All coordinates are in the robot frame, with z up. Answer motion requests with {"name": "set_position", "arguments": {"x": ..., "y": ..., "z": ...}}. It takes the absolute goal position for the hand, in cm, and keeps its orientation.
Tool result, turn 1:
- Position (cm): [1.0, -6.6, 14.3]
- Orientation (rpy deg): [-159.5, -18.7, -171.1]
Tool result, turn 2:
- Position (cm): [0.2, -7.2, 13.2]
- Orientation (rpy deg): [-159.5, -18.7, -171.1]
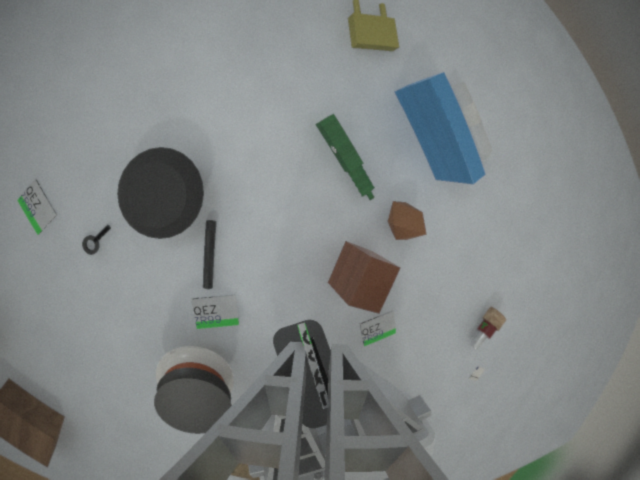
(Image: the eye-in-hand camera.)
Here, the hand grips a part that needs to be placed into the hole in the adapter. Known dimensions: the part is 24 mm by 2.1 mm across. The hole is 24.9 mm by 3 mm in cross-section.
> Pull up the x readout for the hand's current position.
0.2 cm
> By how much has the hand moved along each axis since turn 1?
[-0.8, -0.6, -1.1]
